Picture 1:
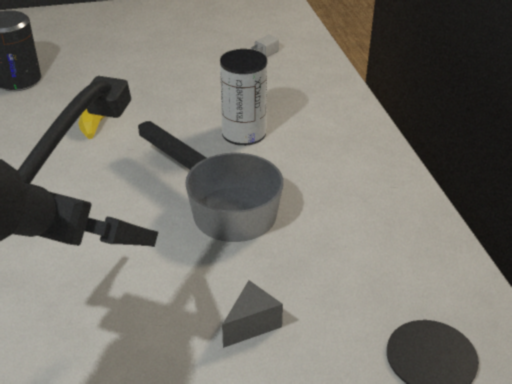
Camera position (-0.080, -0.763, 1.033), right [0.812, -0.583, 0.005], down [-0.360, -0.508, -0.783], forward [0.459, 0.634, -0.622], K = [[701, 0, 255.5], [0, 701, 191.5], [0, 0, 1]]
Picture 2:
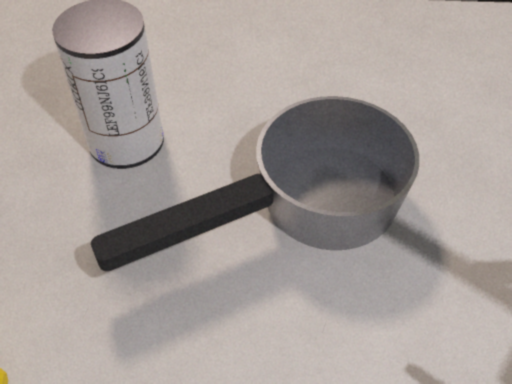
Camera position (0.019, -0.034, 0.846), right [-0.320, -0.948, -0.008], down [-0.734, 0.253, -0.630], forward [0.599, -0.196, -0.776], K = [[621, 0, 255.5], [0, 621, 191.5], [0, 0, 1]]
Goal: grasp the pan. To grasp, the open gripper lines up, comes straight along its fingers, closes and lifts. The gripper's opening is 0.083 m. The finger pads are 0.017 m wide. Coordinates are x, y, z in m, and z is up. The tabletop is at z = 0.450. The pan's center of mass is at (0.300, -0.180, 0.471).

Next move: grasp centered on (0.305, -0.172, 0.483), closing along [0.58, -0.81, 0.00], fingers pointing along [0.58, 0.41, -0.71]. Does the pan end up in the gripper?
No.
